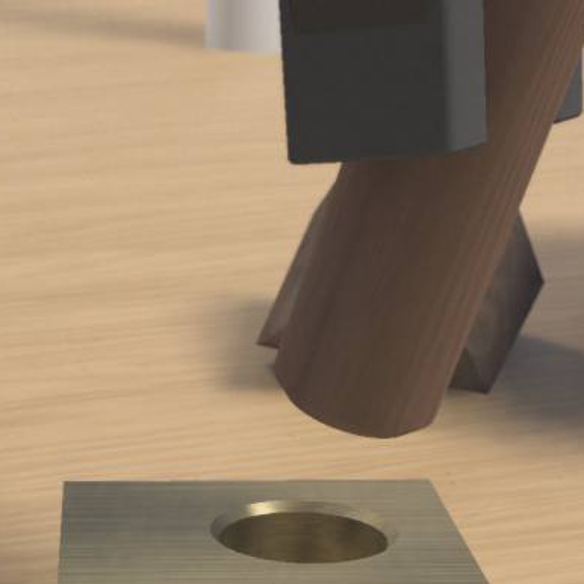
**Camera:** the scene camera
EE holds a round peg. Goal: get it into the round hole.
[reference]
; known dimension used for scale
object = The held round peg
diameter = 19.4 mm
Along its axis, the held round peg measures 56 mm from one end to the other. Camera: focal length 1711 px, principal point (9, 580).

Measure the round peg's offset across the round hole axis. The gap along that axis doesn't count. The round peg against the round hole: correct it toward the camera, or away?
toward the camera
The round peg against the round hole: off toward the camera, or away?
away
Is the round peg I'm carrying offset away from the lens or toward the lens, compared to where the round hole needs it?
It's offset away from the lens.
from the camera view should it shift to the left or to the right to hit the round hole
to the left
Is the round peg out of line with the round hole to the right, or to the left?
right
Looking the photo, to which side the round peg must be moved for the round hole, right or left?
Left
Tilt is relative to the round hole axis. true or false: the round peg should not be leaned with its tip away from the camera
true
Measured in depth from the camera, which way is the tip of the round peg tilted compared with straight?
Away from the camera
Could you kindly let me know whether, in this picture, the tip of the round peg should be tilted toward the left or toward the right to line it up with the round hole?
The tip should be tilted toward the right.
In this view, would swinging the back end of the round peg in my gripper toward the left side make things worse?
No
